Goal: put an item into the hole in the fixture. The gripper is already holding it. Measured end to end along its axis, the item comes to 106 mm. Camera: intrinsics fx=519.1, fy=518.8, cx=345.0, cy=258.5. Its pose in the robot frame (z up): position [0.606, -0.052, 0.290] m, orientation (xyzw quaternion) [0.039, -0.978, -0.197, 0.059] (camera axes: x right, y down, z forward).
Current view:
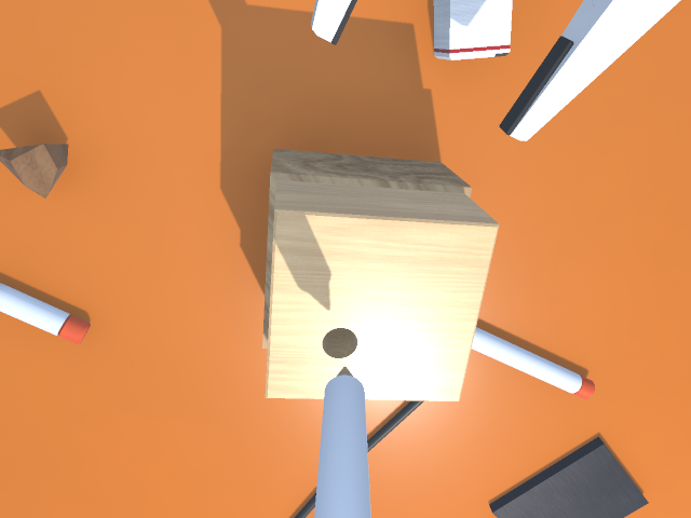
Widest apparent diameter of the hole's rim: 36 px
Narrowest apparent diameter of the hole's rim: 30 px
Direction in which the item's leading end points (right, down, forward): [0.01, -0.30, 0.95]
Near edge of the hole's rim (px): (337, 328)

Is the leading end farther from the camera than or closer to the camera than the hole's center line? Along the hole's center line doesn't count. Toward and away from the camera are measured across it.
Closer

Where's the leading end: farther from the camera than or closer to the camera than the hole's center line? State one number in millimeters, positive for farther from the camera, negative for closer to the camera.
-1.4
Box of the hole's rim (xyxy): [322, 327, 357, 358]

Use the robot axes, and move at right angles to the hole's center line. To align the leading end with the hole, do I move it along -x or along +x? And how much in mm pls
0.1 mm -x

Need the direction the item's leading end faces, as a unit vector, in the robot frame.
[-0.11, 0.09, -0.99]

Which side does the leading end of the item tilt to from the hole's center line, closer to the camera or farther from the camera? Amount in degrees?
6° farther

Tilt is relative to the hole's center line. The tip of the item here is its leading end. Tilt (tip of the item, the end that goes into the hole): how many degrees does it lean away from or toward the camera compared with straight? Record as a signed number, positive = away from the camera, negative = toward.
6°

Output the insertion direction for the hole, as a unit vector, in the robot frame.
[0.00, 0.00, -1.00]
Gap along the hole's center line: 16.7 mm
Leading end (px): (344, 368)
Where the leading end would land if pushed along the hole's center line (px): (340, 339)

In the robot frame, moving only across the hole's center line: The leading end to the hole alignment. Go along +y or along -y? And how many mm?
1.4 mm +y
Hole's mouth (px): (339, 343)

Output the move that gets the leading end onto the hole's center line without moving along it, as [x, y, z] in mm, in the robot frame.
[-0.1, 1.4, 0.0]
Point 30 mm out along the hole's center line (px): (349, 399)

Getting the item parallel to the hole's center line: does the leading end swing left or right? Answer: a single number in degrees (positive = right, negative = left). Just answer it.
-5

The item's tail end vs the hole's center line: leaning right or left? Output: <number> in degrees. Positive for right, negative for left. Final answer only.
-5
